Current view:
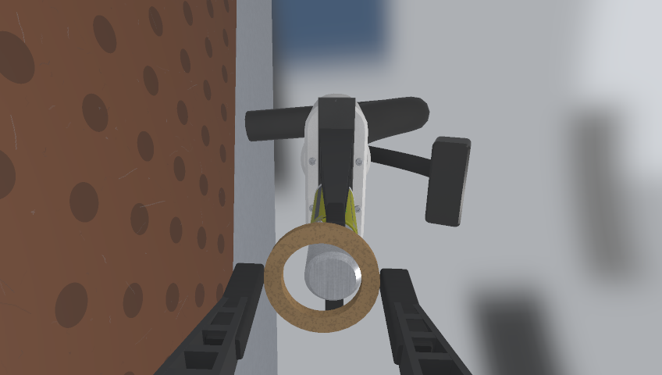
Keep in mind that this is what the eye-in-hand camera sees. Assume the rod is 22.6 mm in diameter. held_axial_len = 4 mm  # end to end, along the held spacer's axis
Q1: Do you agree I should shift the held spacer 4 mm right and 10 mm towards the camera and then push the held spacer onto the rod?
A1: Not yet. That move goes the wrong way. Swing the held spacer's rear end 6 degrees away from the camera, pivoting on its leading end. Shift the held spacer 4 mm right and 10 mm away from the camera. Then guide it straight on.
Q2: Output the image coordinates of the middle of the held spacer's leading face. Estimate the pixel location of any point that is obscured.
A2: (322,275)
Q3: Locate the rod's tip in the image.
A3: (332,279)
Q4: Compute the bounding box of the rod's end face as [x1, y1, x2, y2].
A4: [309, 258, 356, 299]
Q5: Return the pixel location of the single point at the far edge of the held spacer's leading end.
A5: (320,325)
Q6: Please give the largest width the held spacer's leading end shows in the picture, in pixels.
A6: 113 px
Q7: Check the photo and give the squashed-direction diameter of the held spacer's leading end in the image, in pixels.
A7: 103 px
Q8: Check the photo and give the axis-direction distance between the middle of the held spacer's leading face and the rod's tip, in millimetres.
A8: 12 mm
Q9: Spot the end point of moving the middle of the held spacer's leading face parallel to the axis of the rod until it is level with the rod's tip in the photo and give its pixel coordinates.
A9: (323,257)
